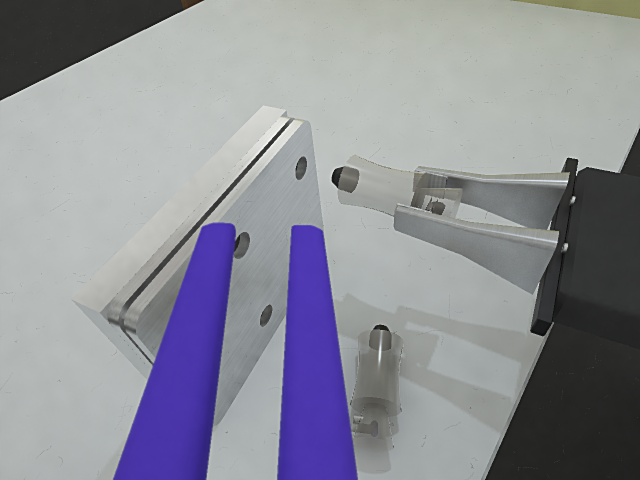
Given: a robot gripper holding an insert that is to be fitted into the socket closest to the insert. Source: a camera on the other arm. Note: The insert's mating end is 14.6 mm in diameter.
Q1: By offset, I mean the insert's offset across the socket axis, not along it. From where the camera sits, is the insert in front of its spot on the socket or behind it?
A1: in front

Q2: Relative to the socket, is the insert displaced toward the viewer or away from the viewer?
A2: Toward the viewer

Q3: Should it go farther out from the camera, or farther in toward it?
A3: Farther out from the camera, 5.3 mm.

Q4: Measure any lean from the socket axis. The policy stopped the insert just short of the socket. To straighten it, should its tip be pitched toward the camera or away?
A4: Its tip should be pitched toward the camera.

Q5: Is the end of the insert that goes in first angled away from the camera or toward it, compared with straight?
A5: away

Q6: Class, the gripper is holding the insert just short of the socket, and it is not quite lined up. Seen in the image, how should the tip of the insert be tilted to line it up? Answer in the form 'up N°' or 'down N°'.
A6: down 2°

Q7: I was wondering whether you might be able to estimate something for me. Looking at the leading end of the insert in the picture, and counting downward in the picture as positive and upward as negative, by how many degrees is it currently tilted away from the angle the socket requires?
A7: -2°

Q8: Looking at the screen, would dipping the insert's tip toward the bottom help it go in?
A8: Yes
